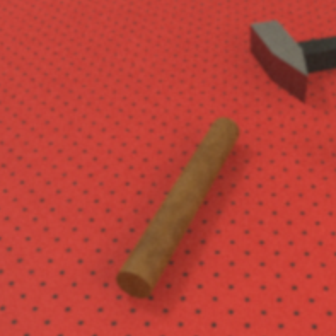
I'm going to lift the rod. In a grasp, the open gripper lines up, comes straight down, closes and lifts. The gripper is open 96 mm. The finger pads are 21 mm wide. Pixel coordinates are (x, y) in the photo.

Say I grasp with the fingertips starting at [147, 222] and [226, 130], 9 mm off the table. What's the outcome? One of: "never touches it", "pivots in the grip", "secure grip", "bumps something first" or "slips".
bumps something first
